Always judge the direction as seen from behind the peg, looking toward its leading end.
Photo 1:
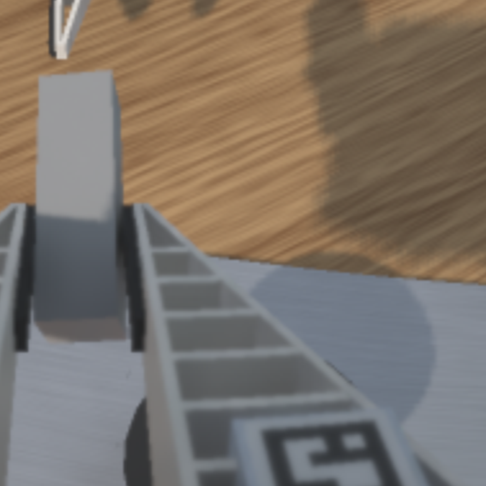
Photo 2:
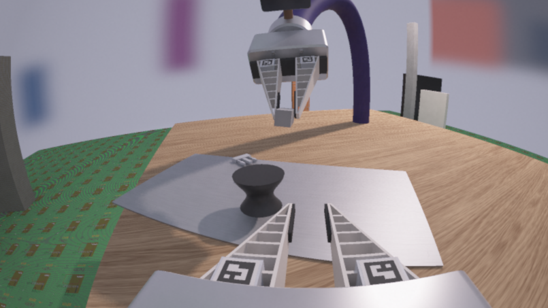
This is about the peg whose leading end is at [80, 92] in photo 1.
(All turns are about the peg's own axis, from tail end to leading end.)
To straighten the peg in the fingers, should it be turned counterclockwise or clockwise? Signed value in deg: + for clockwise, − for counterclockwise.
+9
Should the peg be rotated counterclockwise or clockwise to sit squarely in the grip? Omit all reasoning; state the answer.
clockwise
